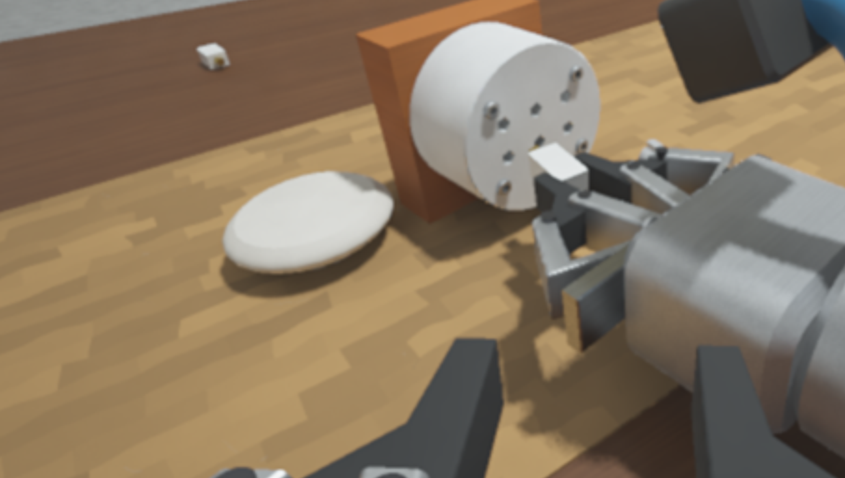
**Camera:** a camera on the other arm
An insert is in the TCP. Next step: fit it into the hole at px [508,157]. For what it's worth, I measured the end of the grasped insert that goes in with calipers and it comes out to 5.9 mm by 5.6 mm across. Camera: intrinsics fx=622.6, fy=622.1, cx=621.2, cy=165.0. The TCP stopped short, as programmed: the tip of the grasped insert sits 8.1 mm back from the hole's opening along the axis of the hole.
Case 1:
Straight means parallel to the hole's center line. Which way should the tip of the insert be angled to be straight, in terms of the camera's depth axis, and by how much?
Toward the camera, 6°

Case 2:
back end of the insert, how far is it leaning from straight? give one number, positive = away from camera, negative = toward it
-6°

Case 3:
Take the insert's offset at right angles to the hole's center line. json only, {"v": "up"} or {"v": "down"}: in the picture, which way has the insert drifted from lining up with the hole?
{"v": "up"}

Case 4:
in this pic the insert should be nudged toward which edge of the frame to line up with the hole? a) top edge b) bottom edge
b

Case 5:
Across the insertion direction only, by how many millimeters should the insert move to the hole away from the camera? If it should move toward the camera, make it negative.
-3 mm

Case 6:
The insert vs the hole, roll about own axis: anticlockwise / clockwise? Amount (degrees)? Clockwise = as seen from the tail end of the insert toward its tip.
Can't tell exactly from this view: somewhere between 21° clockwise and 17° anticlockwise. A closer look or another angle would help.

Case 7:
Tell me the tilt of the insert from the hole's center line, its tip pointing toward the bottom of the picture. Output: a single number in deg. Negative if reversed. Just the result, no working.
-10

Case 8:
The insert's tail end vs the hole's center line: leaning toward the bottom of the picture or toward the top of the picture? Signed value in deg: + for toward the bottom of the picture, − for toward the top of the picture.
10

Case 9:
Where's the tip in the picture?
(534,152)

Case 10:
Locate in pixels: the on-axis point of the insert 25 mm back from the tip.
(570,183)

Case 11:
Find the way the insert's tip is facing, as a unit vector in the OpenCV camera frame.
[-0.59, -0.45, 0.67]

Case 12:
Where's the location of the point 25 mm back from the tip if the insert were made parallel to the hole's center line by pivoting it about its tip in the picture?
(581,174)

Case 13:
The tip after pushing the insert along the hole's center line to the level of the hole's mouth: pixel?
(520,145)

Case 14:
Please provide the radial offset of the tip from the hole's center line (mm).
7 mm
